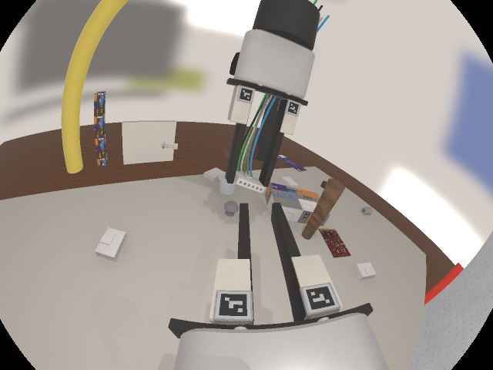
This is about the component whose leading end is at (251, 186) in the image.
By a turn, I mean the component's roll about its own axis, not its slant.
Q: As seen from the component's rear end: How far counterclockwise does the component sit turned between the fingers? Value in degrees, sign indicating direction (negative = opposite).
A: 16
